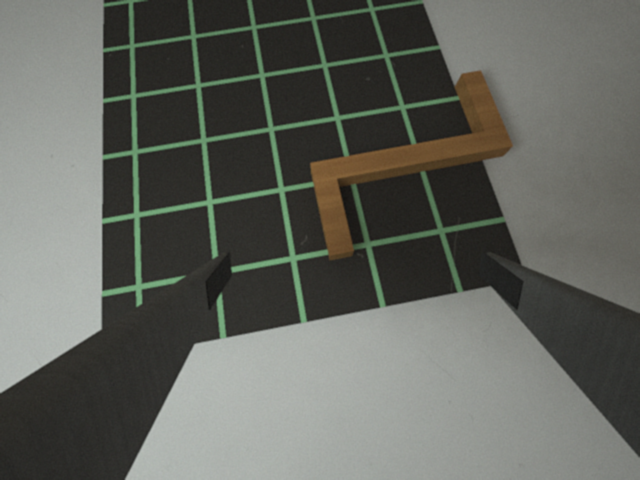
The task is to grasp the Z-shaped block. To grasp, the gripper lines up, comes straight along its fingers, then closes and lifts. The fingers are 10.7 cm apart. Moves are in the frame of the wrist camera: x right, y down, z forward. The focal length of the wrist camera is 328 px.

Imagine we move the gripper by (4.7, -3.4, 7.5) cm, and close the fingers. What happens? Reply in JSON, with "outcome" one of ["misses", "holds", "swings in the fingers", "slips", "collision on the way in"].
{"outcome": "collision on the way in"}

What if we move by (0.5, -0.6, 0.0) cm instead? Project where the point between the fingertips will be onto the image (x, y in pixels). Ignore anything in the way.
(367, 249)

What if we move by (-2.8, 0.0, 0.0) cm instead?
(290, 263)

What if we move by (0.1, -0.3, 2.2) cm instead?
(352, 254)

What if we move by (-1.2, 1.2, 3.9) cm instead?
(326, 280)

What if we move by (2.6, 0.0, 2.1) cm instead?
(404, 260)

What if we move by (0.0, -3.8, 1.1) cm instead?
(351, 180)

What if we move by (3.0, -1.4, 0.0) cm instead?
(425, 230)

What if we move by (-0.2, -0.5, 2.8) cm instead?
(345, 250)
